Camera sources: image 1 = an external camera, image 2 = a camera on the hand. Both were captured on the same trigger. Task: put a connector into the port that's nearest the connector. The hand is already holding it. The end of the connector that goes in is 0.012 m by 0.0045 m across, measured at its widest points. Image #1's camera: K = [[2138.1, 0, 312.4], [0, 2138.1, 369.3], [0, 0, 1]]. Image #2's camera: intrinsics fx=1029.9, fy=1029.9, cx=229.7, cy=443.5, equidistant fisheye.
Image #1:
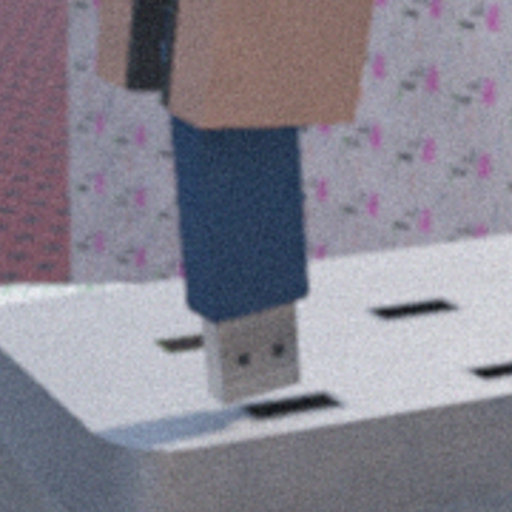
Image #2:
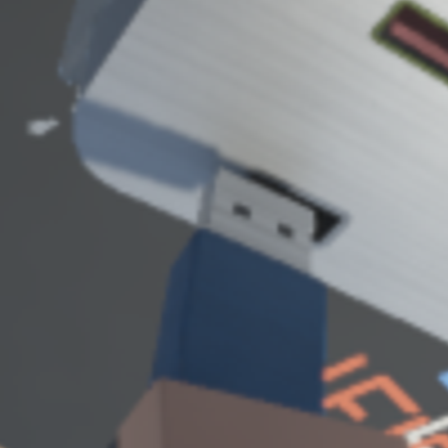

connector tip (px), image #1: [255, 389]
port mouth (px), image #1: [291, 406]
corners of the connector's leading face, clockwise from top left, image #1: [207, 396], [284, 373], [302, 383], [224, 407]
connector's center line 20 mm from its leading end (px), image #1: [244, 246]
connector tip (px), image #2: [257, 201]
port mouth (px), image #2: [286, 209]
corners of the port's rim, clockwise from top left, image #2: [252, 172], [344, 218], [318, 244], [227, 201]
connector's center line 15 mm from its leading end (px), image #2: [247, 294]
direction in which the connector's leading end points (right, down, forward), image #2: [0.09, -0.79, 0.61]
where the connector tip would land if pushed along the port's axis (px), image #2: [257, 186]
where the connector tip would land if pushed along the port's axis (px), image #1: [254, 408]
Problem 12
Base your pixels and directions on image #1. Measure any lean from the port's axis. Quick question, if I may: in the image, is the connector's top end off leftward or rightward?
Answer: It is off 5° leftward.
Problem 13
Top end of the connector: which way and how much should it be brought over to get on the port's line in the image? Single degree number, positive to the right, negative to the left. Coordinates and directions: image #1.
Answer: 5°
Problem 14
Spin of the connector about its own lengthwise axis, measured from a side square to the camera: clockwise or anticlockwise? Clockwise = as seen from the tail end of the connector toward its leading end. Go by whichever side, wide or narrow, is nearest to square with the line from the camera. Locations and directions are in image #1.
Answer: anticlockwise
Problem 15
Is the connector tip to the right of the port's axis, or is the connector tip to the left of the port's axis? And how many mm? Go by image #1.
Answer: 5 mm left
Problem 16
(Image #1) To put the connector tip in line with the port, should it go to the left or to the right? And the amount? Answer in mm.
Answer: 5 mm right
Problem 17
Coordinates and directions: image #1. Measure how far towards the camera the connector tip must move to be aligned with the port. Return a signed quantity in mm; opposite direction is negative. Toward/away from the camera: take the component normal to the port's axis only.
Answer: -1
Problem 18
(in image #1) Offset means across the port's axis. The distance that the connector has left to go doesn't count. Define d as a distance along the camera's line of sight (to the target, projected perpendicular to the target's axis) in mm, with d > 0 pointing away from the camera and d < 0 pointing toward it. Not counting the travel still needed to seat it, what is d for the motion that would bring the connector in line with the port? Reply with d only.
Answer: 1
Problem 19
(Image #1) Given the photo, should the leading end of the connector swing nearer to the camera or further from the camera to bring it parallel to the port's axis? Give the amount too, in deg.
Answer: 2° nearer
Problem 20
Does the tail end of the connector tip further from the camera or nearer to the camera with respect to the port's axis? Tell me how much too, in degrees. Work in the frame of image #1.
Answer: 2° nearer
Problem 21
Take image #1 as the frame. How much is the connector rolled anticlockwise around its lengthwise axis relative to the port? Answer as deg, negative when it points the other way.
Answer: 5
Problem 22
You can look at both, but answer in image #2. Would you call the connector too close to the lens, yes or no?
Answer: Yes
